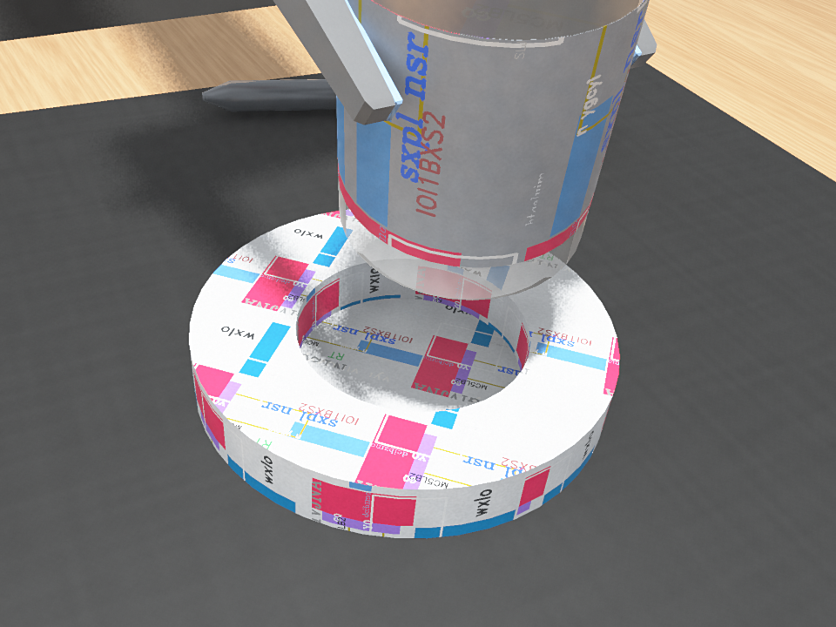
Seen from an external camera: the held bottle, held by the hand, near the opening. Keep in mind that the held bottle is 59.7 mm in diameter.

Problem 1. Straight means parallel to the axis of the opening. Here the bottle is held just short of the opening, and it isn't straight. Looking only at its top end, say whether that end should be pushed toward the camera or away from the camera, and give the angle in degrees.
Away from the camera, 11.4°

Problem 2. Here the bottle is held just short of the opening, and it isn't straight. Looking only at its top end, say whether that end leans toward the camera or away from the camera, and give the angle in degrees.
Toward the camera, 11.4°

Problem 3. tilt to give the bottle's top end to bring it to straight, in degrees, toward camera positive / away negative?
-11.4°

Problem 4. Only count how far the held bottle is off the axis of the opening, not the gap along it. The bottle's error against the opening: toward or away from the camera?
Away

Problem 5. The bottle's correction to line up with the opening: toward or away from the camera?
Toward

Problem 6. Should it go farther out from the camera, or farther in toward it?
Farther in toward the camera, 0.9 mm.

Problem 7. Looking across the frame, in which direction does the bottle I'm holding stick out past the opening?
To the right.

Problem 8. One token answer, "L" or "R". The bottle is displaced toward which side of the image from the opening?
R
